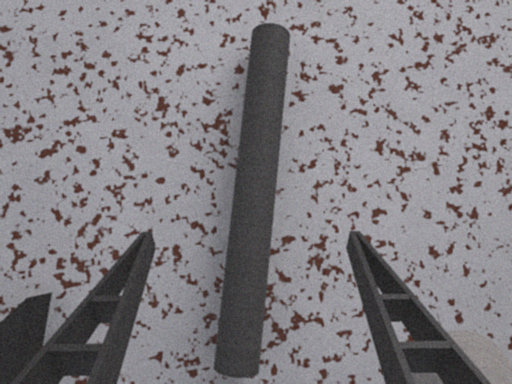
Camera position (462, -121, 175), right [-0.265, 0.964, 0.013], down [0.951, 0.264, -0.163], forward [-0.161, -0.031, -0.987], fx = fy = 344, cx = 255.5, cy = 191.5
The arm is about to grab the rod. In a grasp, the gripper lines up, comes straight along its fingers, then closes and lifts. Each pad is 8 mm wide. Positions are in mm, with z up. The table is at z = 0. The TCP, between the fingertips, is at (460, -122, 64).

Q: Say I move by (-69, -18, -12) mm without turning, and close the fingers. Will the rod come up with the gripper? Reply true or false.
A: false

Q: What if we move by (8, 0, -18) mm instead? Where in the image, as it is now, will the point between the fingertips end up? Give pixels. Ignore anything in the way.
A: (245, 263)

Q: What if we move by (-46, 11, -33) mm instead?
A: (303, 145)
